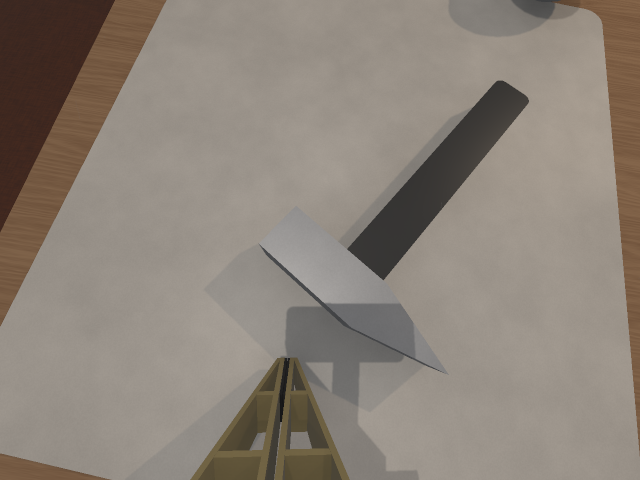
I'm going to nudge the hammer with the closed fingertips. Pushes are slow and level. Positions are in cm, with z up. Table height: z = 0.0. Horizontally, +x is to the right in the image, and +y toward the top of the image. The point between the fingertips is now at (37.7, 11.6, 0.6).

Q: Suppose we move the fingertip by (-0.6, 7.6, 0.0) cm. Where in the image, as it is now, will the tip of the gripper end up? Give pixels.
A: (282, 236)

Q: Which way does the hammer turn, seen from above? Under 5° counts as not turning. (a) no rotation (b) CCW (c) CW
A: c

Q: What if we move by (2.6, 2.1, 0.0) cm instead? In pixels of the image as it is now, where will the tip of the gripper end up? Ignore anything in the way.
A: (333, 329)

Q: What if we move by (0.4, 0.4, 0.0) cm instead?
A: (295, 362)

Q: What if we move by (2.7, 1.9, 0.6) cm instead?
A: (337, 333)
